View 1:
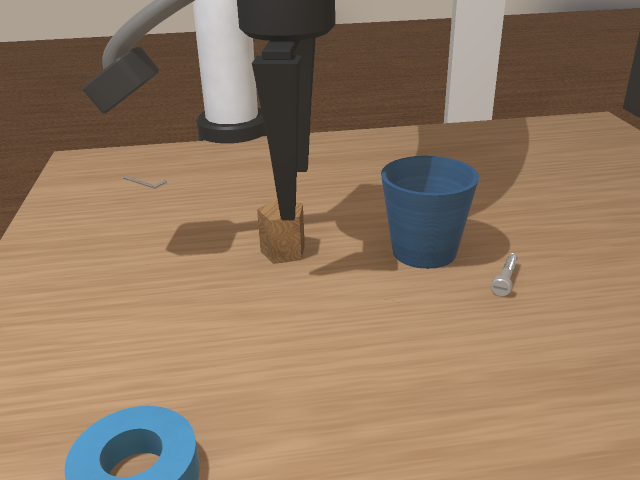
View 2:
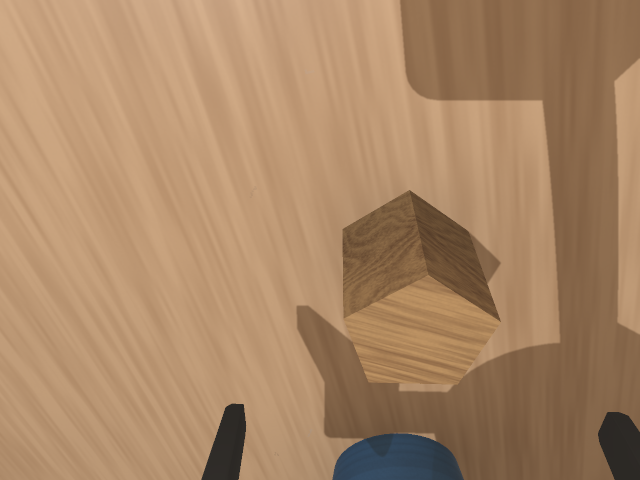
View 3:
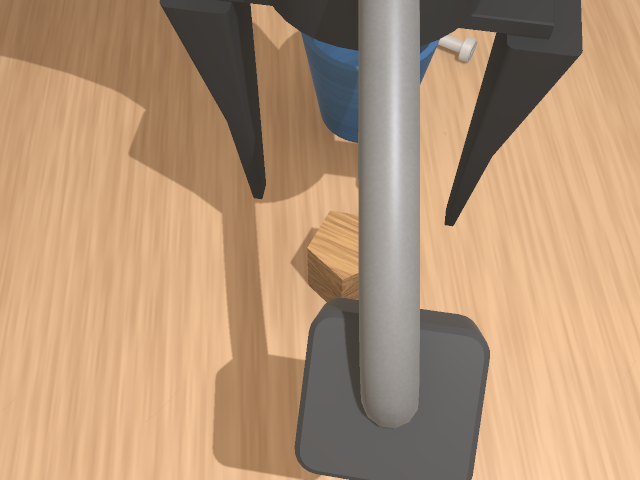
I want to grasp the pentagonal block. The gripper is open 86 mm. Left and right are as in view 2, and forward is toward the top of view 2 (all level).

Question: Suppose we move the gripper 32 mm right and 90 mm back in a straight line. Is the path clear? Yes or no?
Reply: No
